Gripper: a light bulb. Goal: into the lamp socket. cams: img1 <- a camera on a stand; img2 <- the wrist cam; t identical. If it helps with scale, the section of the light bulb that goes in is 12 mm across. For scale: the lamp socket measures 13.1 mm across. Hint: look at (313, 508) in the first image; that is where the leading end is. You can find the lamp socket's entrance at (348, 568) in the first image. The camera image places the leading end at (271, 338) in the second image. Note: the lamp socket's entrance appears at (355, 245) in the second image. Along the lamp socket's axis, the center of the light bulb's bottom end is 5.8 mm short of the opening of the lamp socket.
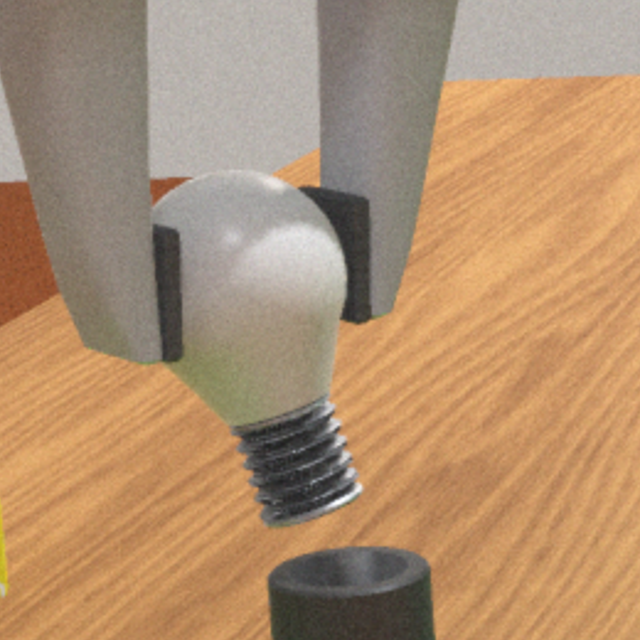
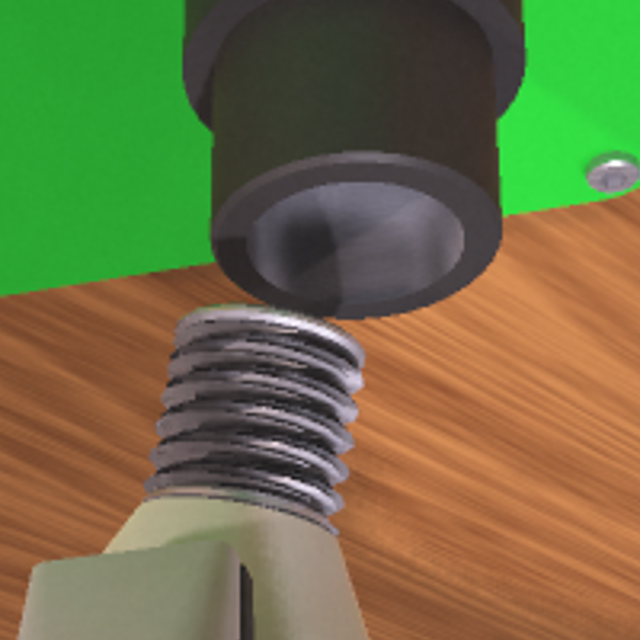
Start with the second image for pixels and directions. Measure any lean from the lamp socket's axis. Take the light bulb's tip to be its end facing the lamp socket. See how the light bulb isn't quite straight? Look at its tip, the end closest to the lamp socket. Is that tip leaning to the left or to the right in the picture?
Right
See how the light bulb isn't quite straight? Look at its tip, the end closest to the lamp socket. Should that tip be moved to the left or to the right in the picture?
Left
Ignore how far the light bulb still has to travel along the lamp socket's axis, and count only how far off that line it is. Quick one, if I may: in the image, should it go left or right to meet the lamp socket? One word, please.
right
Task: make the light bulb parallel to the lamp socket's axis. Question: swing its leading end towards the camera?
no
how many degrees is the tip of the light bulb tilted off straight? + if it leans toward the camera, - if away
+11°
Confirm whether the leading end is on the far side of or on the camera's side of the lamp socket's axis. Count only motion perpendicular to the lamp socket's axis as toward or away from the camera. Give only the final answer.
far side
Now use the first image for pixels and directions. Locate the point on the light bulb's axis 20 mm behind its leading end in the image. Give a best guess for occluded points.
(254, 336)
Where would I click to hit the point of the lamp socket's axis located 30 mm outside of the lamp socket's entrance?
(327, 296)
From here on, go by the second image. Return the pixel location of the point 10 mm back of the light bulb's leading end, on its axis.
(243, 496)
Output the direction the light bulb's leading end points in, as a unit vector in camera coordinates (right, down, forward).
[0.18, -0.96, 0.22]
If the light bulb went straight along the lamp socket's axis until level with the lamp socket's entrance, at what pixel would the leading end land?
(272, 256)
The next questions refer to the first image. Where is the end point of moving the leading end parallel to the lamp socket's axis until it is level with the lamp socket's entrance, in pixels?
(317, 560)
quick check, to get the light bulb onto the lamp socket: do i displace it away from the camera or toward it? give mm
toward the camera, 4.0 mm
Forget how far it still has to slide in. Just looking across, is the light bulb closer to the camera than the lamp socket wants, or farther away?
farther away
